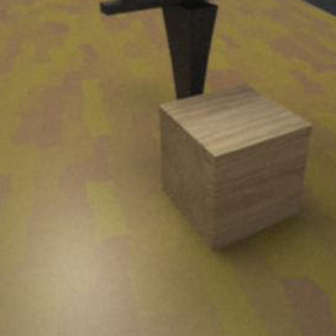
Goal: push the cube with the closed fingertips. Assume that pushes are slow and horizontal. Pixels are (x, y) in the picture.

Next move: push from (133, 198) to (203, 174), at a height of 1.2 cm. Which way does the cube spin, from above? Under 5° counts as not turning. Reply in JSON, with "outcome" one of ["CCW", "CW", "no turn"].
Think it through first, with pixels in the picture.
In the picture, it goes mostly right.
The center of mass is at (230, 160). Projected to the push's height, it's at (229, 185).
The push's line passes above the center of mass.
Pushing right, above the center of mass, turns it clockwise.
Answer: {"outcome": "CW"}
